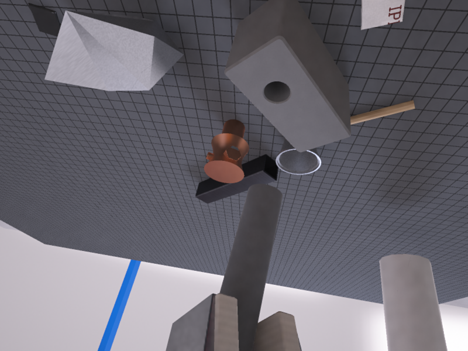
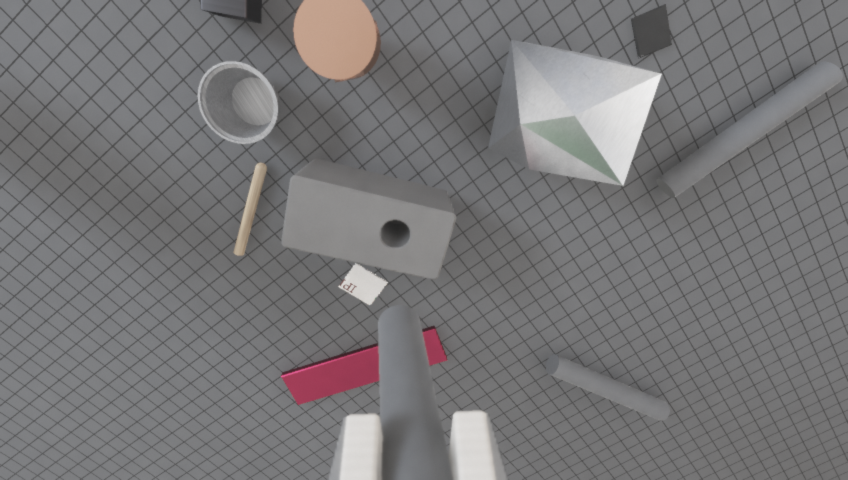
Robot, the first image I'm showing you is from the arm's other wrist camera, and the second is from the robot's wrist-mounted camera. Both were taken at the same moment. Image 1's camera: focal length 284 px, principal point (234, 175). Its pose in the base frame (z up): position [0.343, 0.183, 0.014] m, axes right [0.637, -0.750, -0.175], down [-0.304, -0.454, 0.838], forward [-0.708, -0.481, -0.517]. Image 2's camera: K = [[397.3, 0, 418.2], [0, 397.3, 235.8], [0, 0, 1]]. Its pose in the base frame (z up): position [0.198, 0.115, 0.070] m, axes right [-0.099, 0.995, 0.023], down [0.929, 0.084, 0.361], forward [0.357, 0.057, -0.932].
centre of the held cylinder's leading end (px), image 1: (265, 193)
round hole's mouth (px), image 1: (276, 92)
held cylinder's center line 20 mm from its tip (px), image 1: (253, 241)
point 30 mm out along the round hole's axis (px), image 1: (270, 136)
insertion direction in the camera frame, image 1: [0.18, -0.84, 0.52]
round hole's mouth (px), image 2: (395, 234)
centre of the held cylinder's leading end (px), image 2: (399, 323)
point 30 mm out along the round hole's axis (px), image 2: (392, 261)
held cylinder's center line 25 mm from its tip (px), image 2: (405, 375)
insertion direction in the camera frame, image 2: [-0.02, -0.36, 0.93]
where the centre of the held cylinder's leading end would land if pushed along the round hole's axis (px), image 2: (402, 246)
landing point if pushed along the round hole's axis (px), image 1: (280, 82)
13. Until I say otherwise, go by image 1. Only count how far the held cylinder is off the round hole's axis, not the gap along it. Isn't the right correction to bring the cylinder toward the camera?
No
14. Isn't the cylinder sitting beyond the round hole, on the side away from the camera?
No
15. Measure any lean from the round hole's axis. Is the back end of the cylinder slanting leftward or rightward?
It slants leftward.
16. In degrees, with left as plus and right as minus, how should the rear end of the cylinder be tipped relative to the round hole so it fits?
-5°
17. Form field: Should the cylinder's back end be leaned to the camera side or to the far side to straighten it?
The back end should be leaned 2° to the far side.
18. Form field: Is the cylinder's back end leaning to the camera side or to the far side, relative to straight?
The back end leans 2° to the camera side.
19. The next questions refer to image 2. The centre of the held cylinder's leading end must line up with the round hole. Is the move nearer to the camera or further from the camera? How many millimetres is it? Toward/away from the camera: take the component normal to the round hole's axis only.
5.9 mm nearer
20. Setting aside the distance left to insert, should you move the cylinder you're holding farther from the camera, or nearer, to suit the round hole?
Nearer
